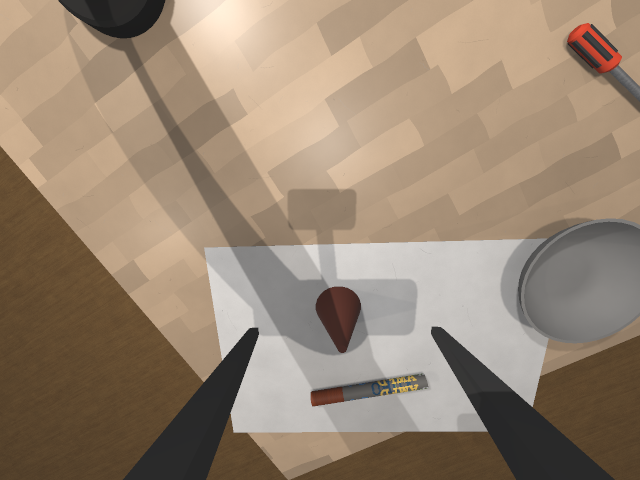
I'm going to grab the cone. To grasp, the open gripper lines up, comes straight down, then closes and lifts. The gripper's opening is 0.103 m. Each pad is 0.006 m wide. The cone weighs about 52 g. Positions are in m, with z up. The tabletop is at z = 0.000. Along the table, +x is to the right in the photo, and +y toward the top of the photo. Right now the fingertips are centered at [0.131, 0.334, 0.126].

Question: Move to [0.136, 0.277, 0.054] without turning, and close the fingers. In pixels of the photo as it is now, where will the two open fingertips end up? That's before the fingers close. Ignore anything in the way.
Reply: [286, 337] and [397, 337]

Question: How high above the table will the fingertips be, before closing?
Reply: 0.054 m

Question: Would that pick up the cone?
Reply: Yes.

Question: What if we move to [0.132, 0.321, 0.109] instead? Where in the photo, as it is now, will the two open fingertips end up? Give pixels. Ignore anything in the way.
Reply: [267, 333] and [420, 332]

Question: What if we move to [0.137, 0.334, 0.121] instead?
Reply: [268, 326] and [436, 325]

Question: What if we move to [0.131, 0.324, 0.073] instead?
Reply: [275, 302] and [403, 301]

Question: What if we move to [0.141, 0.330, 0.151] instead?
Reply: [264, 368] and [470, 368]
